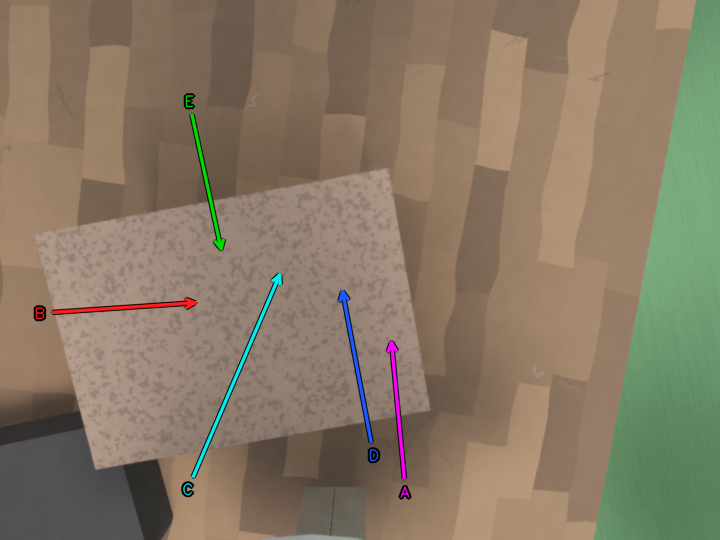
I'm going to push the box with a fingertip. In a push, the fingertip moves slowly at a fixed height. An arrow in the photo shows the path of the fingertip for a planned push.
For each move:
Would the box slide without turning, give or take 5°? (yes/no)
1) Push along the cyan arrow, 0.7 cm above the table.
no
